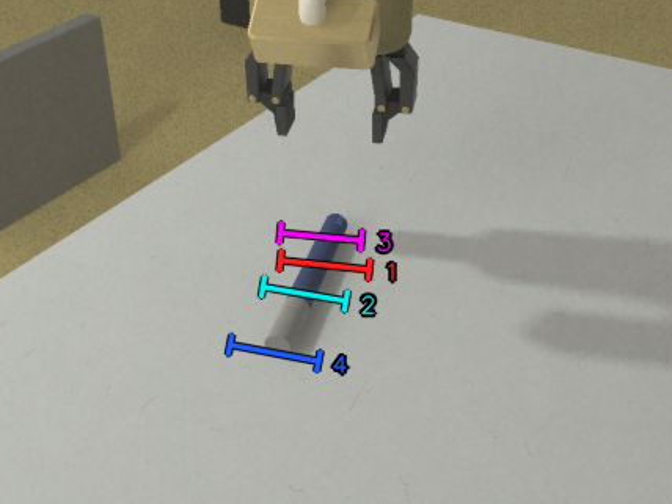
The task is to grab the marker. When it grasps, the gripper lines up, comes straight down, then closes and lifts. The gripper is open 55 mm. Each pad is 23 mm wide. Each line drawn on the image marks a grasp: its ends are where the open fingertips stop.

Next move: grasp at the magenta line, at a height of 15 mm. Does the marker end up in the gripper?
No
